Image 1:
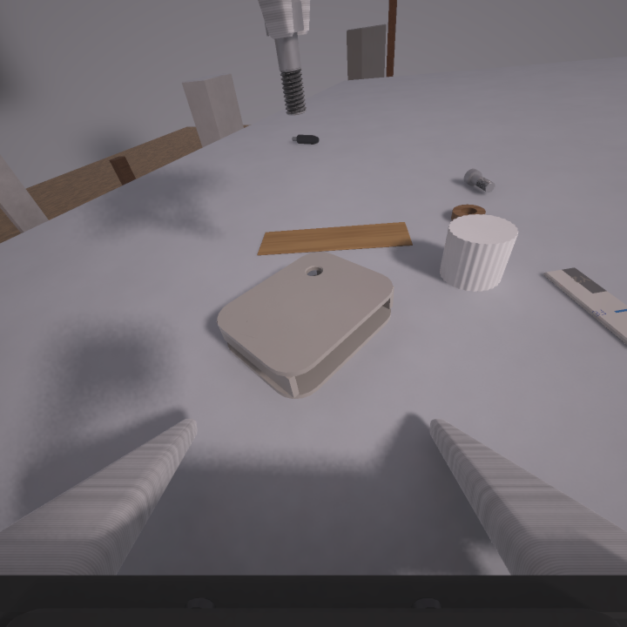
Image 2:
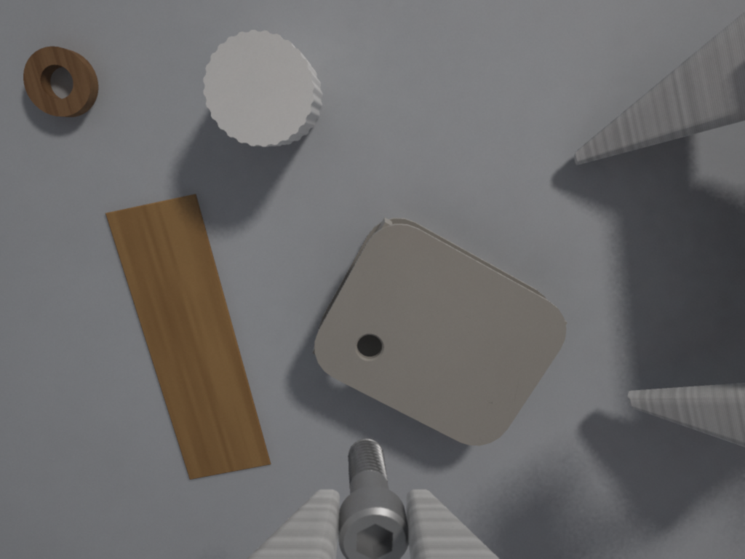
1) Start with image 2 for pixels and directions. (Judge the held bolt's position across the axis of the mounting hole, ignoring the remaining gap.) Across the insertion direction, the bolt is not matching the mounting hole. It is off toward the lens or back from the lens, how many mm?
Toward the lens, 1.2 mm.

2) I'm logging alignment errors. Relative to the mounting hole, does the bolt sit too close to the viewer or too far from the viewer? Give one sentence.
It sits too close to the viewer.

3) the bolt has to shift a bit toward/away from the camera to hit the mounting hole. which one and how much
away, 1.2 mm

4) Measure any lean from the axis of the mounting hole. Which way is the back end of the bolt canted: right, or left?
It's canted right.

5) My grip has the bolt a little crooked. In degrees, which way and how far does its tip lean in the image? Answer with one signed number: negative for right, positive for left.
3.7°
